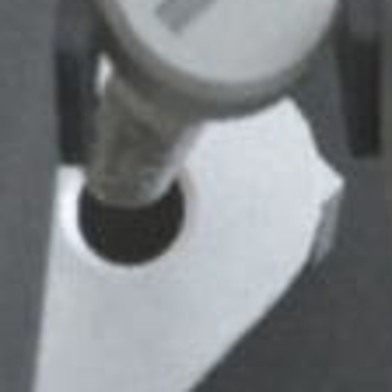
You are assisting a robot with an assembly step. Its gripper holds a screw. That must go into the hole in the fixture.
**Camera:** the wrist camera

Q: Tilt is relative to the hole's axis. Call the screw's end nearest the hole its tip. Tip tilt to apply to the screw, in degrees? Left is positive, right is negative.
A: -11°
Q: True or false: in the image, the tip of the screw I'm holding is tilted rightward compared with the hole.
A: False
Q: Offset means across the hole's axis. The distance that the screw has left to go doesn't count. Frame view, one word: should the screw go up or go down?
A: down
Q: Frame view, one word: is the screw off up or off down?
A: up
